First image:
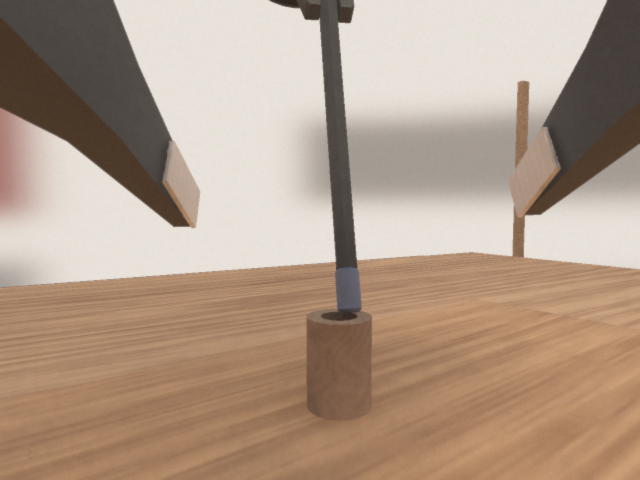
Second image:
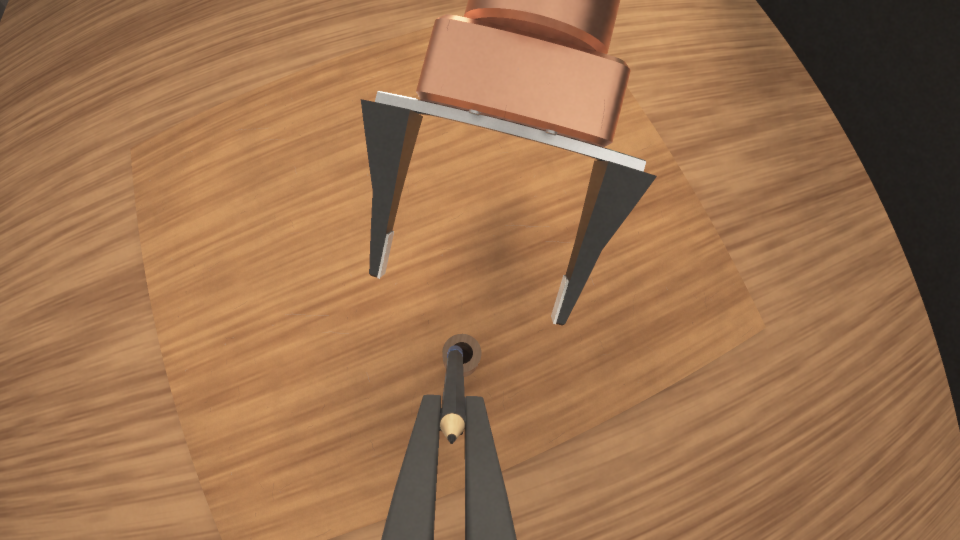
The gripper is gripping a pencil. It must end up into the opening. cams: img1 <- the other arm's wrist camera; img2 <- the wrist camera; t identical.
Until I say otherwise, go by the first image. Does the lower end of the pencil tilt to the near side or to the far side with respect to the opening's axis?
near side

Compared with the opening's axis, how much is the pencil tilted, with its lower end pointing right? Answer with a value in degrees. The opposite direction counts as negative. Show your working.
Lower end at (349, 312)
50 mm back along its center line: (339, 168)
If it were straight, that would be at (350, 156)
The difference has a component of 11.0 px left
At about 3.0 px/mm, that's 11.0 / 3.0 = 3.7 mm
Its upper end leans asin(3.7 / 50) = 4° that way, so its lower end points right
=> +4

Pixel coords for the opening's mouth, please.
(339, 316)

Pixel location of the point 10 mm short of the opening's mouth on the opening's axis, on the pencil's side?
(339, 285)

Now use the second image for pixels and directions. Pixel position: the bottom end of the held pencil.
(455, 352)

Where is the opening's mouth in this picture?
(461, 352)

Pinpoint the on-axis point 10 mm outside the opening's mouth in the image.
(462, 350)

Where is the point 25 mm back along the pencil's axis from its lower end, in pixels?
(454, 360)

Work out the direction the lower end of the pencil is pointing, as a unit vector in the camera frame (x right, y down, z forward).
[-0.04, 0.00, 1.00]

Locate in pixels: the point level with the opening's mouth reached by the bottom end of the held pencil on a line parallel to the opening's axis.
(455, 352)

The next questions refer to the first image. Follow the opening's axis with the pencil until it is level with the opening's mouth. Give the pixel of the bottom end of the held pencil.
(349, 315)
